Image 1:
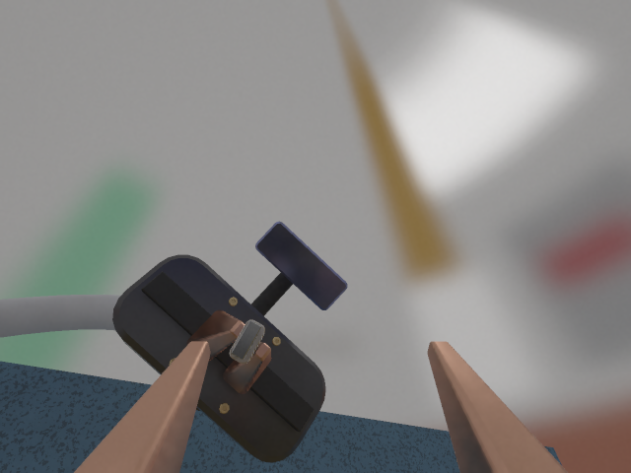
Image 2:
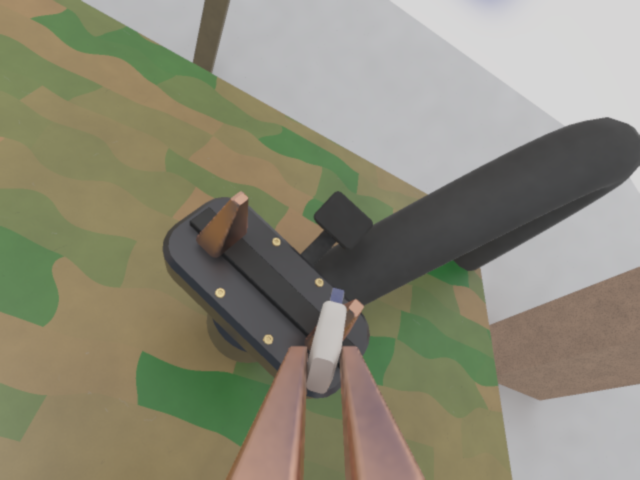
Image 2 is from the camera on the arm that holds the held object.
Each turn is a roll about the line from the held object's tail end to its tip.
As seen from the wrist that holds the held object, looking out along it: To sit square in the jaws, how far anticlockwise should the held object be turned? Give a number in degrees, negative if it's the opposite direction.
12.1

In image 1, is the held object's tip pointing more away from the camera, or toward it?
toward

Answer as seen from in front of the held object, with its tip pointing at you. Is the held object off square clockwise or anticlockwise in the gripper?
anticlockwise

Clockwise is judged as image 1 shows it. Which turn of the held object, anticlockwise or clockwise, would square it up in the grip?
clockwise

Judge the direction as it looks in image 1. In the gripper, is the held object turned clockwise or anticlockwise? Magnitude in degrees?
anticlockwise, 12.1°
